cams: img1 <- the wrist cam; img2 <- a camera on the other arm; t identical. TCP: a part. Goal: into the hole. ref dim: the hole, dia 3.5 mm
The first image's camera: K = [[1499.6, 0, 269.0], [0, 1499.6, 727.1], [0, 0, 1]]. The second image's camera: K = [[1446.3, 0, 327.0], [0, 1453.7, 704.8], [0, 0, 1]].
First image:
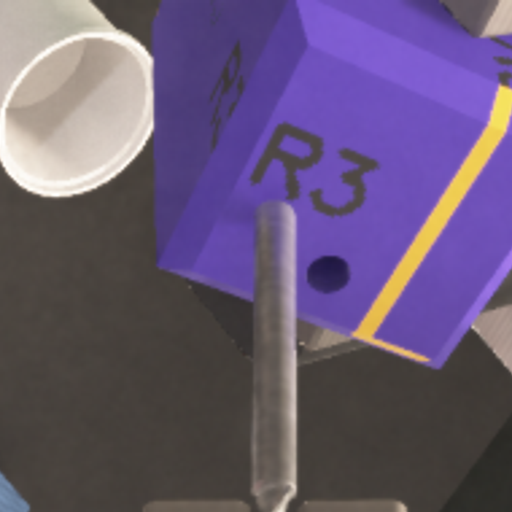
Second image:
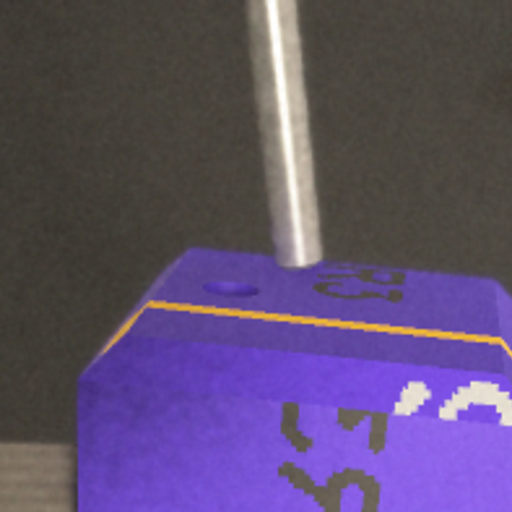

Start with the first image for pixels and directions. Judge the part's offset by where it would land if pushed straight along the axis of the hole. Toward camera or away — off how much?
6.4 mm toward the camera.

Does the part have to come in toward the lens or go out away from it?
out

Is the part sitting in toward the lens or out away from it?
in

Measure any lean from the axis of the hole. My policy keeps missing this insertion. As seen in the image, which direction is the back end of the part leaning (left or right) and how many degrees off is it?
Left, 4 degrees

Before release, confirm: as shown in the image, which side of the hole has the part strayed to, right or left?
Left

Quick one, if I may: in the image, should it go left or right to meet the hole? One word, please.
right

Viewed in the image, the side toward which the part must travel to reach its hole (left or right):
Right

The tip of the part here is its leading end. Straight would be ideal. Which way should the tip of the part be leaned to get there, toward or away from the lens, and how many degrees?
Away from the lens, 10°
